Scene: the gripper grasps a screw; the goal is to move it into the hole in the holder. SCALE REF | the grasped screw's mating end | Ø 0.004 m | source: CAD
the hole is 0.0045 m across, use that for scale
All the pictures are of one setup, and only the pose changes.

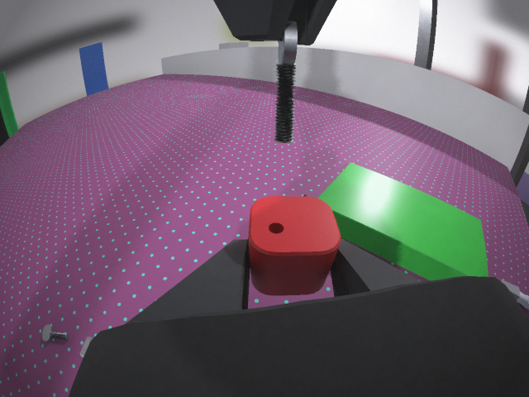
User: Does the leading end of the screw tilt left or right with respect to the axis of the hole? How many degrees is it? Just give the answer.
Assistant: Right, 1°

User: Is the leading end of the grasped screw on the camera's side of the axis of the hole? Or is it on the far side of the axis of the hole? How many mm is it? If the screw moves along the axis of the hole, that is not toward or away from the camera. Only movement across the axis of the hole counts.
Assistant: Camera's side, 3 mm

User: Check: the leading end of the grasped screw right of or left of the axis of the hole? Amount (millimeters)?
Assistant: 0 mm

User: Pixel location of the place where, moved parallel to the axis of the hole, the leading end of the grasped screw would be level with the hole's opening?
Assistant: (277, 236)

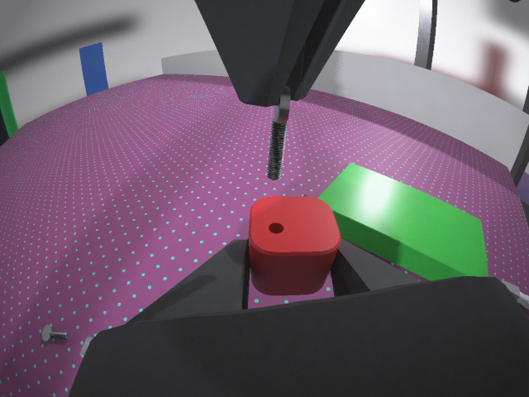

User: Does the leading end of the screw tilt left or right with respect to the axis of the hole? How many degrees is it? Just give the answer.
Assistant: Left, 3°

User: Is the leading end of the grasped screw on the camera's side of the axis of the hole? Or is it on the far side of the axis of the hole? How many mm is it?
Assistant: Far side, 5 mm

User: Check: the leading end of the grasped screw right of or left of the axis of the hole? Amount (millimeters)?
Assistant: Left, 1 mm

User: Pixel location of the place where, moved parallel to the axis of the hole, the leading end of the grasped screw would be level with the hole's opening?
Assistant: (271, 216)

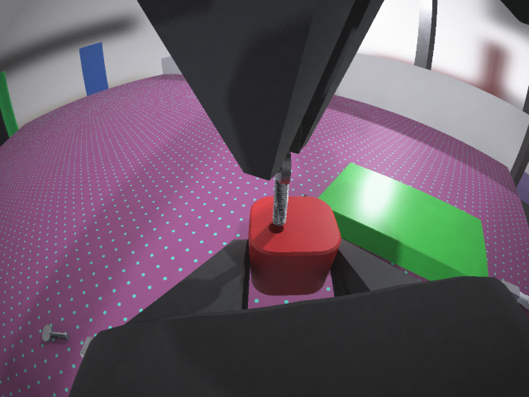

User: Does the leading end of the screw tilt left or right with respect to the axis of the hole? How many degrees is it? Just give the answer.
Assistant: 0°

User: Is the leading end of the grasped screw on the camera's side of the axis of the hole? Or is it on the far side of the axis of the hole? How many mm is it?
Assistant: Far side, 3 mm

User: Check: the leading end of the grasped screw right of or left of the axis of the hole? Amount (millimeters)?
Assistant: Right, 1 mm

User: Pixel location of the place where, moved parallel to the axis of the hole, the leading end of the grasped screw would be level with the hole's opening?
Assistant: (279, 221)

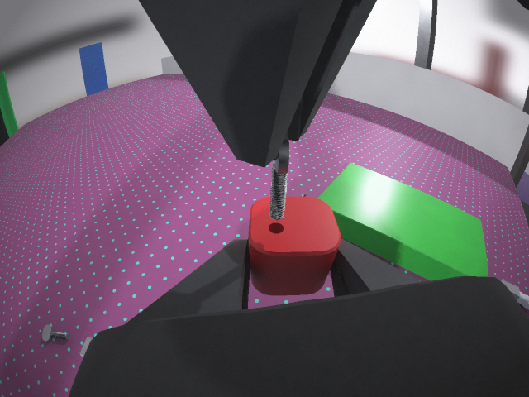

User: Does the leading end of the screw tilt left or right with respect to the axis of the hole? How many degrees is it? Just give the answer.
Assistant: 0°

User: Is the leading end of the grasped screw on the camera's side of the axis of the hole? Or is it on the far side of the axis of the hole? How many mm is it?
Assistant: 0 mm

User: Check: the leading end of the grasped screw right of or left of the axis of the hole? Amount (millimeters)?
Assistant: 0 mm

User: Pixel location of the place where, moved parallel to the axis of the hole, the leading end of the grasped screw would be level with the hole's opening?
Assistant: (276, 228)

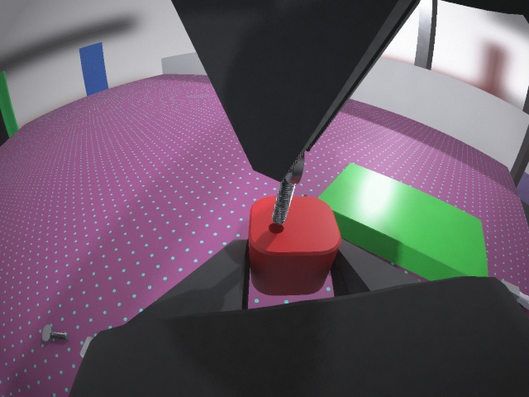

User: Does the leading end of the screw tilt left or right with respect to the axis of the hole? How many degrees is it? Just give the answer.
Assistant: Left, 7°

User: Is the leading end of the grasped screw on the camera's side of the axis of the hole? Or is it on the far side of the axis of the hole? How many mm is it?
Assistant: Far side, 1 mm

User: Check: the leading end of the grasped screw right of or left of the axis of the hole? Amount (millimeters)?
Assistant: 0 mm

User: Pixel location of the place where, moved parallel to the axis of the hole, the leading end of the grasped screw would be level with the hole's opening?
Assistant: (277, 225)

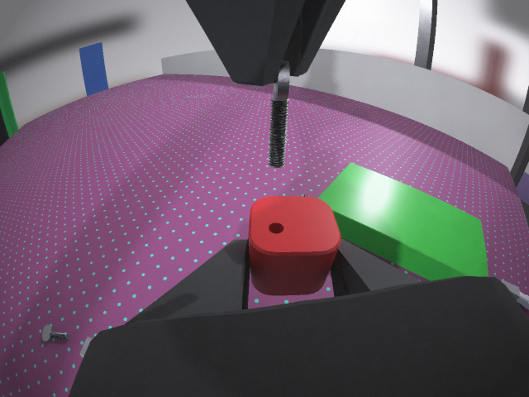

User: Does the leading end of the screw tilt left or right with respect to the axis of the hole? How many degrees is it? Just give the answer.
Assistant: 0°

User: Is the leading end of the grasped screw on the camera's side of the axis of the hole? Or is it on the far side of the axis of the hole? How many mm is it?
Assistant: Far side, 1 mm

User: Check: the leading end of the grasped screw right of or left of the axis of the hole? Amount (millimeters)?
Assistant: Left, 1 mm

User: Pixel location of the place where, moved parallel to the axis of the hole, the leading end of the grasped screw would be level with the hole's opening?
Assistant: (273, 225)

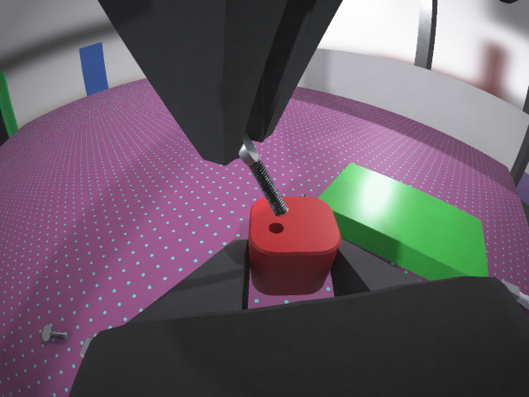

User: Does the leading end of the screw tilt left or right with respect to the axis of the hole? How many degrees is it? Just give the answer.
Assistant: Right, 31°

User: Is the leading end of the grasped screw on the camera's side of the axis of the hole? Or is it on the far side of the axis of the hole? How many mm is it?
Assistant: Camera's side, 1 mm

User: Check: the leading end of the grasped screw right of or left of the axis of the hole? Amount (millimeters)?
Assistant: Right, 1 mm

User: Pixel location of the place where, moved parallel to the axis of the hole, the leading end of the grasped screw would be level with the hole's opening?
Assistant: (280, 230)

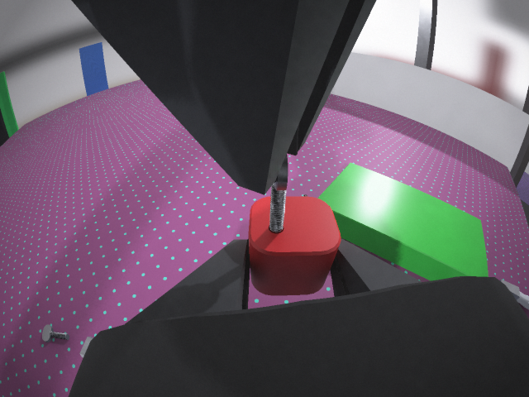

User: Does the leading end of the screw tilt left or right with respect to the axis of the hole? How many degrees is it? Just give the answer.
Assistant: 0°

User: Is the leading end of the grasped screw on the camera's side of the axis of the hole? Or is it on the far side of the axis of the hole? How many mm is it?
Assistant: 0 mm

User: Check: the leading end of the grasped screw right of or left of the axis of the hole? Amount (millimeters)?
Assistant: 0 mm

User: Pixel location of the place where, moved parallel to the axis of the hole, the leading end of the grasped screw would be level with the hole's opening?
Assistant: (276, 228)
